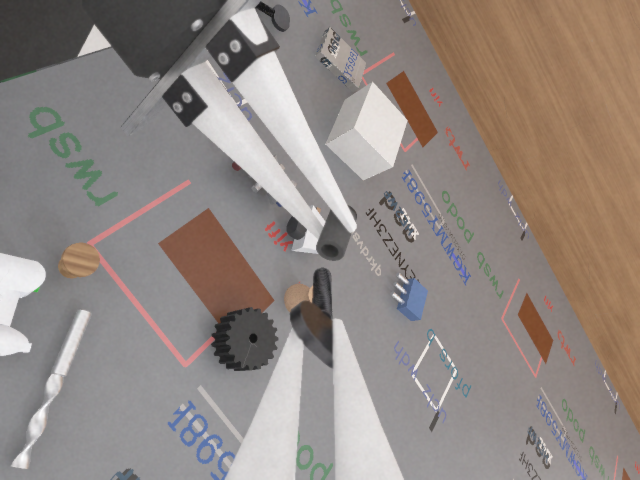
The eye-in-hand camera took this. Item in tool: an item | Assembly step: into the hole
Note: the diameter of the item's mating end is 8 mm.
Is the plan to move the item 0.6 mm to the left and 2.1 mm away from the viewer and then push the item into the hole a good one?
No. That move goes the wrong way. Swing the item's rear end 10° to the left and 22° away from the viewer, pivoting on its tip. Move the item 0.6 mm to the left and 2.1 mm toward the viewer. Then slide it straight in.

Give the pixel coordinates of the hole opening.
(329, 250)

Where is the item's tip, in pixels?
(322, 275)

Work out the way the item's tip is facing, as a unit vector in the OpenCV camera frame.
[0.01, -0.43, 0.90]

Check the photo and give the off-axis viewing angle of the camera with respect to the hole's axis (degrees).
48

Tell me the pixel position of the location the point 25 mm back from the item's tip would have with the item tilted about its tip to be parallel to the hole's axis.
(305, 320)

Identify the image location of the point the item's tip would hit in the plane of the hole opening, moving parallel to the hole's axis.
(330, 254)

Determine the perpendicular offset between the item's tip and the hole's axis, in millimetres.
2.2

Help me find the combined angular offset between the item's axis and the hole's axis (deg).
24
